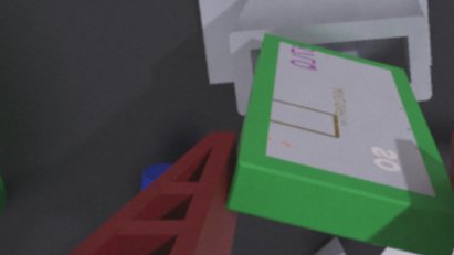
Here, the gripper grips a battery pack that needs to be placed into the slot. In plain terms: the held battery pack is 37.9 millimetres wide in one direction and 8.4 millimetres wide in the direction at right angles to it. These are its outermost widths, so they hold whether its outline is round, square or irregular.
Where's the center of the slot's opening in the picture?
(331, 66)

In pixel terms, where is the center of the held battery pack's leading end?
(330, 65)

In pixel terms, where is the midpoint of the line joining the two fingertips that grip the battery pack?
(343, 167)

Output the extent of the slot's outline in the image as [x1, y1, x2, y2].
[249, 36, 411, 96]

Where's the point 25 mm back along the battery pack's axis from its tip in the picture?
(333, 97)

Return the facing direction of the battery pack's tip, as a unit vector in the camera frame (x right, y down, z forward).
[-0.05, -0.17, 0.98]

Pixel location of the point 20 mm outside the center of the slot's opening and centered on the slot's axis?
(329, 93)

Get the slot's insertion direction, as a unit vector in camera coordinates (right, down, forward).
[0.00, -0.20, 0.98]

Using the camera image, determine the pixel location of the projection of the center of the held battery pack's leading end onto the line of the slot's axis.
(330, 73)

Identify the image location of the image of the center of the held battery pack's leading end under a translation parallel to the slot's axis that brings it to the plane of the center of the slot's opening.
(330, 58)

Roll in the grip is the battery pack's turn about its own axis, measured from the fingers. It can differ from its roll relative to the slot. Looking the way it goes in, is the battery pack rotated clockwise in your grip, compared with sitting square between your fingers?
Yes

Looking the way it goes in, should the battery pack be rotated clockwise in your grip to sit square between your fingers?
No

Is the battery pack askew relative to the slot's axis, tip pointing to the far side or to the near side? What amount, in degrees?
2 degrees to the far side

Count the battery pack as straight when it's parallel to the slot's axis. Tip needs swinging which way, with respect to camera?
Toward the camera.

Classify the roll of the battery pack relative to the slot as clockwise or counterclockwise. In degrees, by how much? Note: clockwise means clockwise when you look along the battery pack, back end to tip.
21 degrees clockwise

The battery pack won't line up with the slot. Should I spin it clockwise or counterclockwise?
Spin it 21° counterclockwise.

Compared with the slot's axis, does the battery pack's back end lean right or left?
right

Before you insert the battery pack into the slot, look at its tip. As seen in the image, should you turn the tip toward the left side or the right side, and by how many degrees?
The right side, 3 degrees

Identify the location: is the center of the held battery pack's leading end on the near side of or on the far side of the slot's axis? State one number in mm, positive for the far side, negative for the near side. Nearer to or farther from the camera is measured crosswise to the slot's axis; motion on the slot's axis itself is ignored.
-2.2

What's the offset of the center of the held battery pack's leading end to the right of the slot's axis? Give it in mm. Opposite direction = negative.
-0.2
